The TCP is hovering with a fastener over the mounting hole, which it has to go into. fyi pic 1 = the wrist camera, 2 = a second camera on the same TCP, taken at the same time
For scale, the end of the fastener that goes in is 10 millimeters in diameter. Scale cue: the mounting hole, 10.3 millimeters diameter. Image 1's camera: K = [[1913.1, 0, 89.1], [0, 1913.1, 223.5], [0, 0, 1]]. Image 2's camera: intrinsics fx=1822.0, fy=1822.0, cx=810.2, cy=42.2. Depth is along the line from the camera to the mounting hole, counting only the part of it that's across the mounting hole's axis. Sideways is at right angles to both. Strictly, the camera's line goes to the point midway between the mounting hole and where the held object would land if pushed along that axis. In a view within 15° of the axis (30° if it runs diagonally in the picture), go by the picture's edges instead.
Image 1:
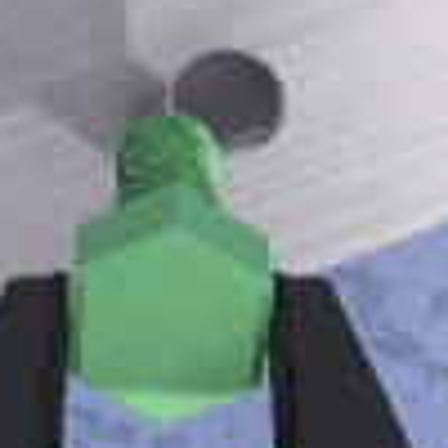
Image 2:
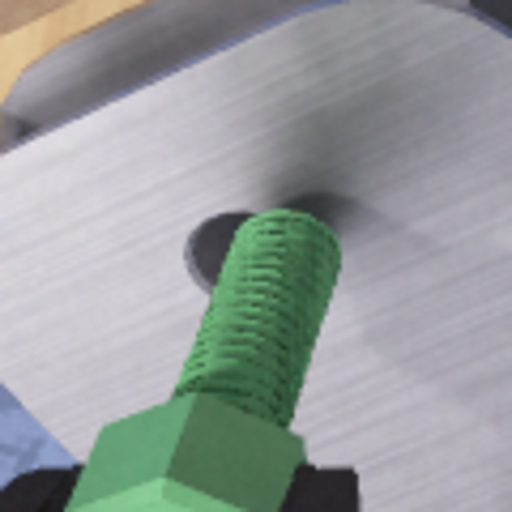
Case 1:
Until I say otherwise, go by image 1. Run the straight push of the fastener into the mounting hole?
No. Tilt the fastener's back end 4° left and 4° away from the camera, pivoting on its tip. Move the fastener 4.6 mm right and 4.7 mm towards the camera. Then slide it straight in.
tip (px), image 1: (168, 157)
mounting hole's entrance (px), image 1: (225, 103)
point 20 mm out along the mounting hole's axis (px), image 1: (214, 195)
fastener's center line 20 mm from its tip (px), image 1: (168, 244)
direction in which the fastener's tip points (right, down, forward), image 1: [0.04, -0.41, 0.91]
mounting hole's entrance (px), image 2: (247, 260)
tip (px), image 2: (290, 248)
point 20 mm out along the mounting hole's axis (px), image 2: (203, 404)
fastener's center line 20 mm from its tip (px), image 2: (232, 406)
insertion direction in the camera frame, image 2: [-0.08, -0.51, 0.86]
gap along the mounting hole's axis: 3.9 mm
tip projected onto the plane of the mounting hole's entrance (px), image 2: (297, 222)
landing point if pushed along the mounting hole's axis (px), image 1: (171, 140)

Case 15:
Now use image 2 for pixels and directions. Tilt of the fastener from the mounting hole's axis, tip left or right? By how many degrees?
3° right
